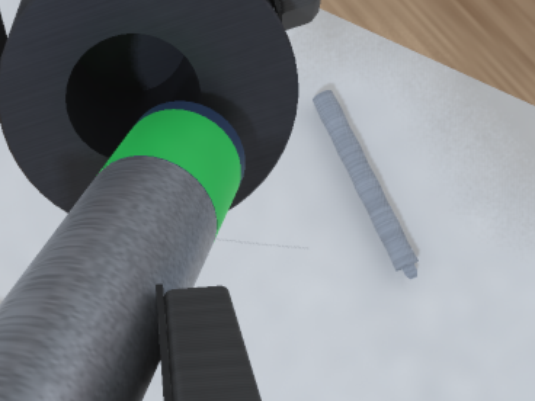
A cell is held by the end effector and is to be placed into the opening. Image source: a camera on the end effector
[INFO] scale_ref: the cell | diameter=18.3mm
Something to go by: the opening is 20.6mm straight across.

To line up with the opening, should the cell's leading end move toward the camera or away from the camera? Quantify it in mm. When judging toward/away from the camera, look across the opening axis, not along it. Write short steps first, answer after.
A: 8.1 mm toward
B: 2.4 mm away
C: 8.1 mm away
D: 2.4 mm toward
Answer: Tip at (186, 156), opening at (133, 100)
Gap along the axis ≈ 4.4 mm
Pushed straight in, it lands at (184, 144)
Its miss has a component of 48.9 px away from the camera
Scale that way ≈ 6.04 px/mm
Offset = 48.9 / 6.04 = 8.1 mm
So: A

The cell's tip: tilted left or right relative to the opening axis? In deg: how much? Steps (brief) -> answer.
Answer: Tip at (186, 156)
50 mm back along its center line: (61, 368)
If it were straight, that would be at (221, 370)
The difference has a component of 160.7 px left
At about 9.67 px/mm, that's 160.7 / 9.67 = 16.6 mm
Its back end leans asin(16.6 / 50) = 19° that way, so its tip points right
So: right, 19°
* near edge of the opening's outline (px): (125, 33)
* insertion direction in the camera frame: [-0.04, -0.56, 0.83]
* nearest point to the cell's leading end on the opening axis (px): (134, 112)
